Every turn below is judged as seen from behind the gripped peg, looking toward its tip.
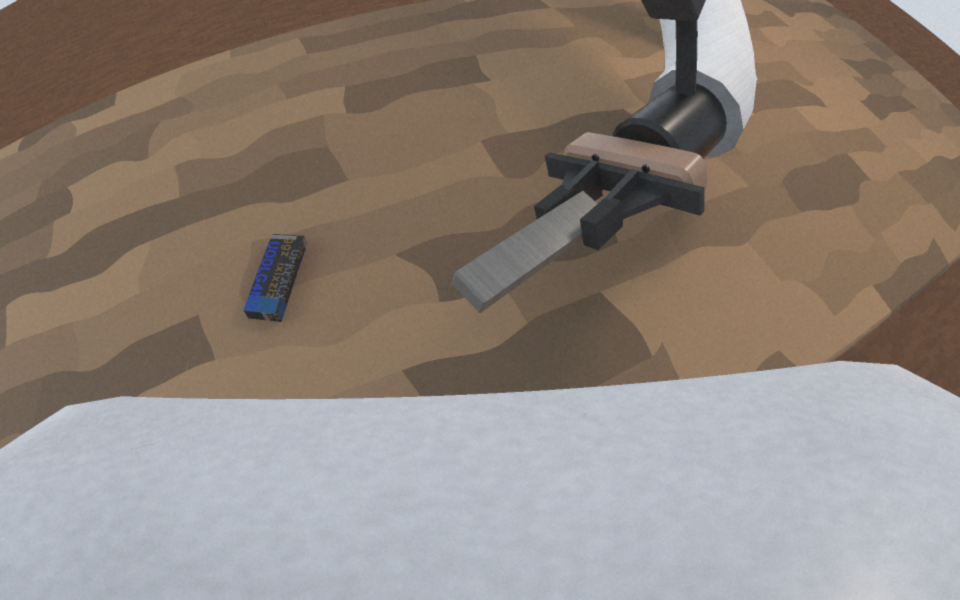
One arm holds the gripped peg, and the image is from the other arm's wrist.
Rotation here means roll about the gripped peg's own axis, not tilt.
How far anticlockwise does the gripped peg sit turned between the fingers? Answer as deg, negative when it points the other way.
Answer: 31
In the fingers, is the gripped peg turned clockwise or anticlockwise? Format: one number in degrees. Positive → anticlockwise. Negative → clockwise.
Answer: 31
